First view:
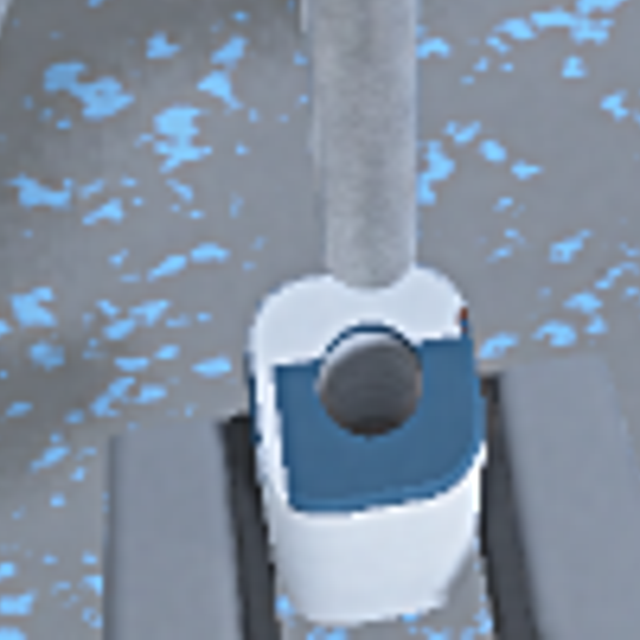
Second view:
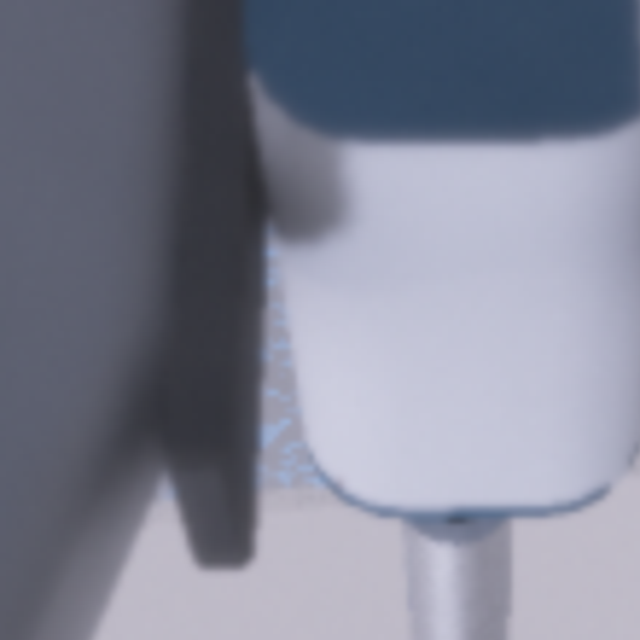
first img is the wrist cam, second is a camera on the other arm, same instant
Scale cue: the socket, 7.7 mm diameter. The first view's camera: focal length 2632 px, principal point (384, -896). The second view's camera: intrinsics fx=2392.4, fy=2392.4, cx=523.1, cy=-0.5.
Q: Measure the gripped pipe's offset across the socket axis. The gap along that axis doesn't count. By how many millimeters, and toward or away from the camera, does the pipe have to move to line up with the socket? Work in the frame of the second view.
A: 2.6 mm toward the camera.
